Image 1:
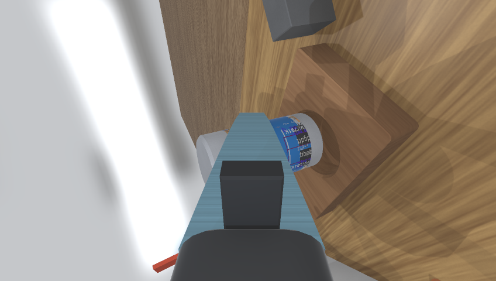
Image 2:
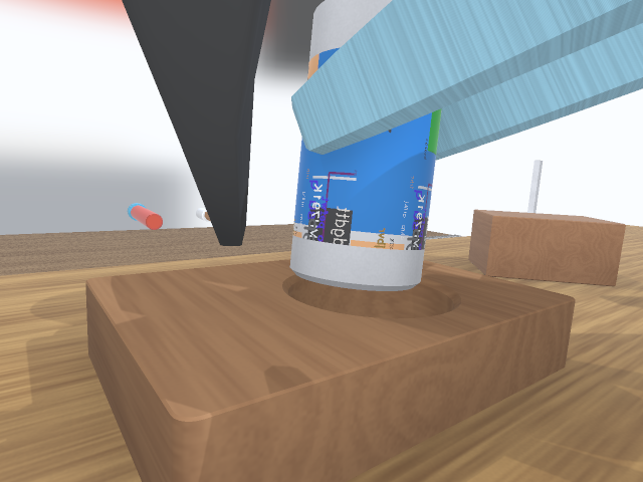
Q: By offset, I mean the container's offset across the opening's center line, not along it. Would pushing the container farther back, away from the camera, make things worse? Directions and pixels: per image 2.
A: Yes

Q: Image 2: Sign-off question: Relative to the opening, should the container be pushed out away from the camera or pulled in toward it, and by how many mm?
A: In toward the camera, 4.6 mm

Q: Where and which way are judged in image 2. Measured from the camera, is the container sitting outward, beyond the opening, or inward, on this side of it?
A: Outward

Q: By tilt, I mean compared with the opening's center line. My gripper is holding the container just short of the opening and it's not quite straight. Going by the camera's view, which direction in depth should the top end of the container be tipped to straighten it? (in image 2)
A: Toward the camera

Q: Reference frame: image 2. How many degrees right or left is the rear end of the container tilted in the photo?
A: 2° right.

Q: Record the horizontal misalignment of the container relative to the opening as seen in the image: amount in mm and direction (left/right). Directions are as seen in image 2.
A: 5.5 mm left

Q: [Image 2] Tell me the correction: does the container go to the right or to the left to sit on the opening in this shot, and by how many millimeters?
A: To the right, 5.5 millimeters

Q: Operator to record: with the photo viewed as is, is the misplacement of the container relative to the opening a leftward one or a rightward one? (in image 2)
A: Leftward
